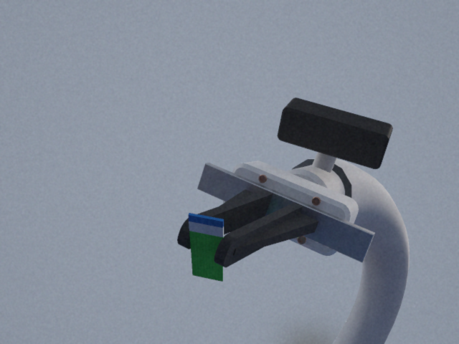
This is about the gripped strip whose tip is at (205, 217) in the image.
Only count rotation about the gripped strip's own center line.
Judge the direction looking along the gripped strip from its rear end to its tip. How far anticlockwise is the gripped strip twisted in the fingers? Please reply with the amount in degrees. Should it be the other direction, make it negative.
-17
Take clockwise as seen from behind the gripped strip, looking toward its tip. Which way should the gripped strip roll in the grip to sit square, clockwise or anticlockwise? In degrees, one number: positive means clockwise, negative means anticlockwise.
-17
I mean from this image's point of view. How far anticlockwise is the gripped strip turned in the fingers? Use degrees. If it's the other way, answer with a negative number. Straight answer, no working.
17
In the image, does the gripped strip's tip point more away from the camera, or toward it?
Toward
